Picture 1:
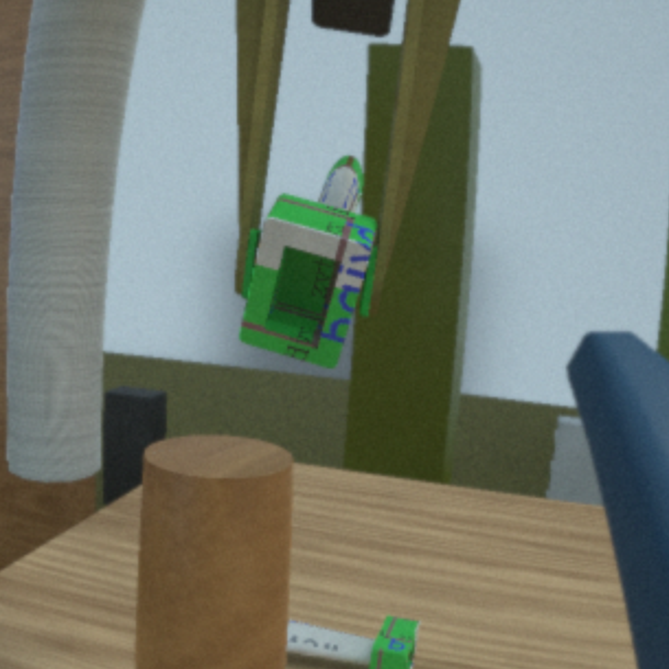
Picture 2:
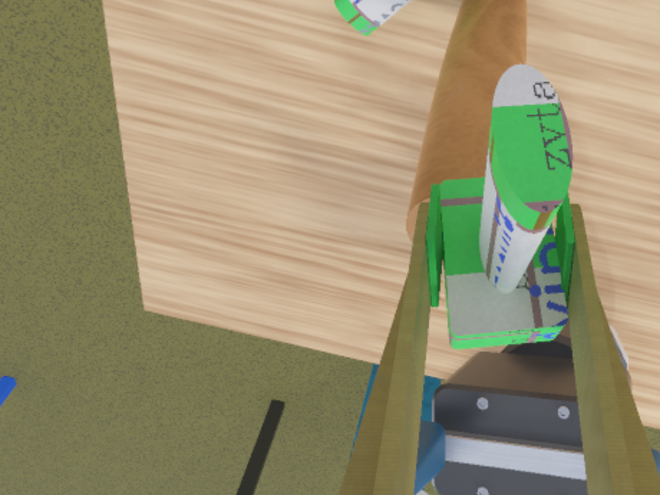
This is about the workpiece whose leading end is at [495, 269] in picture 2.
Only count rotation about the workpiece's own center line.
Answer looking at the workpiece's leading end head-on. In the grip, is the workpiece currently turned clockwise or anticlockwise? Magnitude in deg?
clockwise, 7°
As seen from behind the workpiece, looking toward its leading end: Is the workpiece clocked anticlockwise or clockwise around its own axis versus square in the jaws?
anticlockwise
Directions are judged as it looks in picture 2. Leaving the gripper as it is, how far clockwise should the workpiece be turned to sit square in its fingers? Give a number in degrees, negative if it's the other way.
7
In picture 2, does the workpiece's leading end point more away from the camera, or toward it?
away
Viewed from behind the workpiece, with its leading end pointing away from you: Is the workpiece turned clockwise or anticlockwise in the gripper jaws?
anticlockwise
